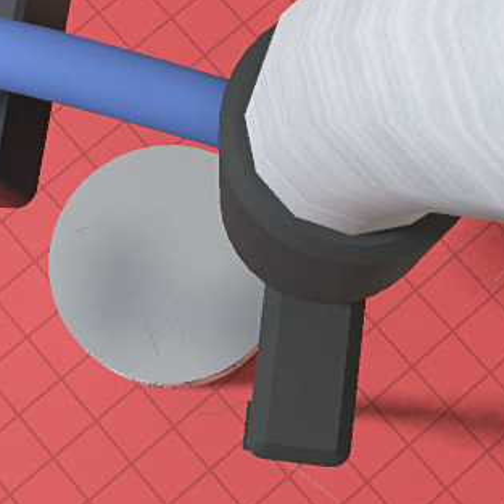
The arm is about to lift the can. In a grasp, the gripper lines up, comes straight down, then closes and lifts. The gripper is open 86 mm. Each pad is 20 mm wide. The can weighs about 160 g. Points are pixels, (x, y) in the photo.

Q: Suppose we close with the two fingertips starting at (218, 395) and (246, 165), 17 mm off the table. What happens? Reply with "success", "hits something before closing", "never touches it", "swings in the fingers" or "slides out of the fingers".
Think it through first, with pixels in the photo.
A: Way in: clear.
The fingers overlap it by 18 mm from their tips.
Width at the pads: 80 mm
Once gripped, the pads press on it about 20° from head-on.
Weight: about 160 g
Center of mass: (171, 269), 22 mm horizontally from the middle of where it's gripped
The pads can hold that.
Answer: success
